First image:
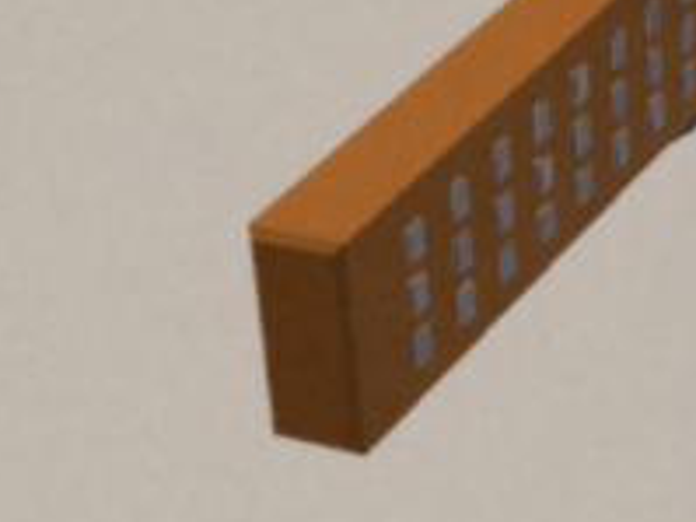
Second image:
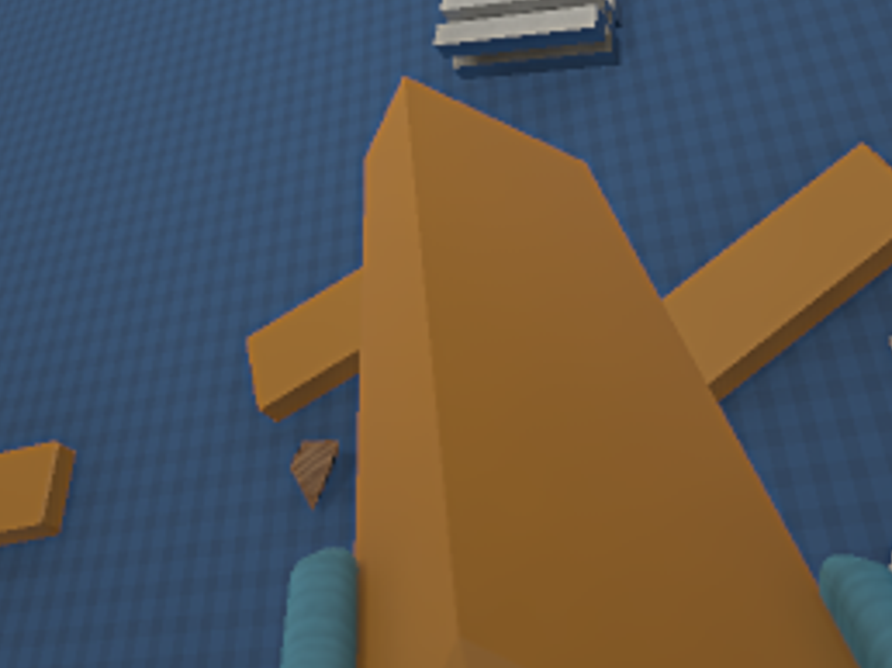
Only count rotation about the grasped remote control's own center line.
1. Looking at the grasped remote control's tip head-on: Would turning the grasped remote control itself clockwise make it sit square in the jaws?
Yes
